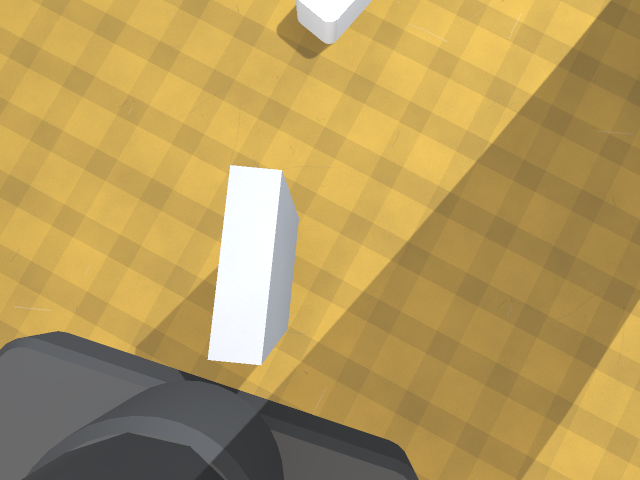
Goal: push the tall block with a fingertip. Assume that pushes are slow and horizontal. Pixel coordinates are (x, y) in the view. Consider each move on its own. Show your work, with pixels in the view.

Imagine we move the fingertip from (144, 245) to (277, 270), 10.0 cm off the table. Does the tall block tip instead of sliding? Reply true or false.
Center of mass: (266, 268)
The push is 10.0 cm up, and the edge of the base is 0.8 cm past the center of mass.
Tipping takes table friction over about 0.1, and most tables have more.
Answer: true

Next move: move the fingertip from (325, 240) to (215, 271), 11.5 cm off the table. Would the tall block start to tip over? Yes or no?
Center of mass: (266, 268)
The push is 11.5 cm up, and the edge of the base is 1.0 cm past the center of mass.
Tipping takes table friction over about 0.1, and most tables have more.
Answer: Yes
